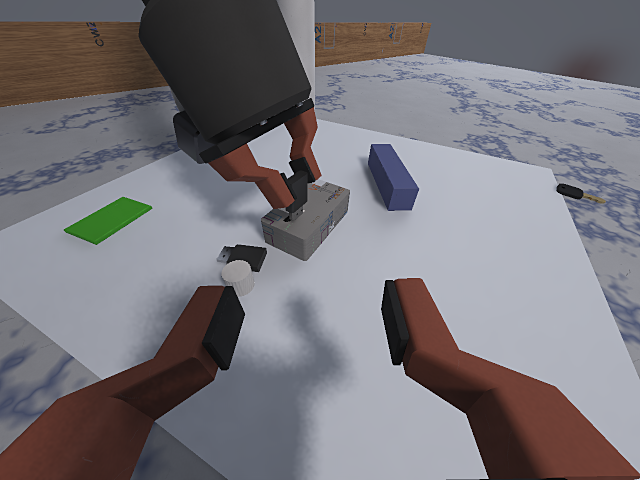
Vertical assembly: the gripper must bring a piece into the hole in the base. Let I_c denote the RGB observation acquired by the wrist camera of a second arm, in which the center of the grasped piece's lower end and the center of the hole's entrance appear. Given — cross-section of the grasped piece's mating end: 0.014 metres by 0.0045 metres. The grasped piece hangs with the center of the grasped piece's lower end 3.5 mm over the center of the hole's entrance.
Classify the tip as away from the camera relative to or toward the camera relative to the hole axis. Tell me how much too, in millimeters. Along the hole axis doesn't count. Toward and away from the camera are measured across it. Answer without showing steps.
toward, 3.2 mm

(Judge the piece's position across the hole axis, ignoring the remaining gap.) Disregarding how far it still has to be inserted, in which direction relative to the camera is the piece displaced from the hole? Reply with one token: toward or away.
toward

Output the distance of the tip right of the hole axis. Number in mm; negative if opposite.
+4.9

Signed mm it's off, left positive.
-4.9 mm

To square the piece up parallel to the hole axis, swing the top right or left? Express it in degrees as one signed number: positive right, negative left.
-2
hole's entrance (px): (290, 216)
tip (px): (297, 215)
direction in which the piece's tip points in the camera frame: [-0.07, 0.75, 0.66]
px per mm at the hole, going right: 1.3
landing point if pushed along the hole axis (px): (297, 219)
